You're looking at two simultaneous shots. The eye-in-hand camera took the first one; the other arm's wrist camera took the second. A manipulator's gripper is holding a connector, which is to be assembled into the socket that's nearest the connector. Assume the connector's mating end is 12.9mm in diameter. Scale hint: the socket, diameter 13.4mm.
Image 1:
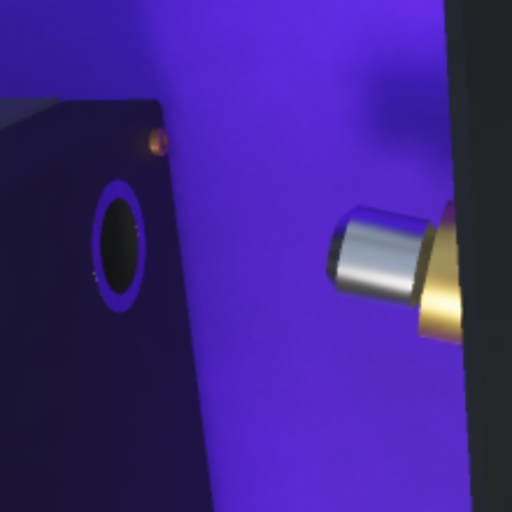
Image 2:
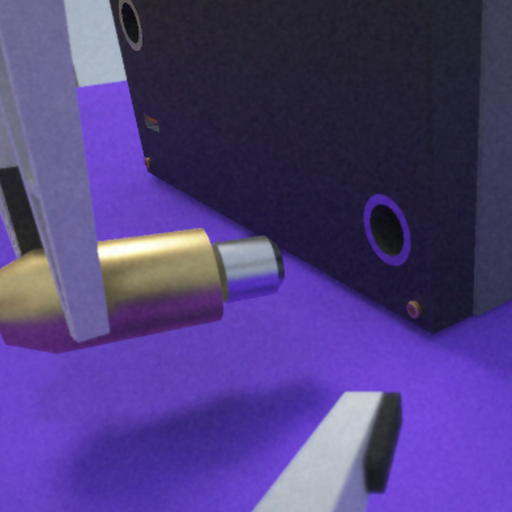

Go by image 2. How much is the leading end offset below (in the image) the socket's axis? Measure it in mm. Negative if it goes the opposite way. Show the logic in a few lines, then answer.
Leading end at (277, 263), socket at (386, 230)
Gap along the axis ≈ 29.4 mm
Pushed straight in, it lands at (384, 228)
Its miss has a component of 2.4 px toward the top of the picture
Scale that way ≈ 4.06 px/mm
Offset = 2.4 / 4.06 = 0.6 mm
Answer: -0.6
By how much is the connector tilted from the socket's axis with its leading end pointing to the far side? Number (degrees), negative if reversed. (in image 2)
-10
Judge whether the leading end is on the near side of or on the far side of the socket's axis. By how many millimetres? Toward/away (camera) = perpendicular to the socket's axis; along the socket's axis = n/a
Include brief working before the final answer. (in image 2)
Image 2: leading end at (277, 263), socket at (386, 230)
Image 1: leading end at (335, 247), socket at (119, 246)
Let g be the gap along the axis, d the offset away from image 2's camera, and s the offset downward in image 2
s ≈ -0.6 mm
In image 2 it looks 24.6 mm out along the axis: 0.82 g + 0.57 d = 24.6
In image 1 it looks 0.9 mm across the axis (down is positive): 0.69 d - 0.72 s = 0.9
Solving: g = 29.5 mm, d = 0.7 mm
Answer: far side, 0.7 mm
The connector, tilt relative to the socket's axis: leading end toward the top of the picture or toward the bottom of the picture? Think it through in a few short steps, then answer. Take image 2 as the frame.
Leading end at (277, 263)
30 mm back along its center line: (123, 289)
If it were straight, that would be at (134, 310)
The difference has a component of 23.7 px toward the top of the picture
At about 5.31 px/mm, that's 23.7 / 5.31 = 4.5 mm
Its tail end leans asin(4.5 / 30) = 9° that way, so its leading end points toward the bottom of the picture
Answer: down
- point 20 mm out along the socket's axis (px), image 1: (266, 242)
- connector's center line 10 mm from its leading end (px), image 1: (406, 262)
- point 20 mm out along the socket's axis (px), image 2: (317, 253)
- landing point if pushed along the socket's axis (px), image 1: (120, 252)
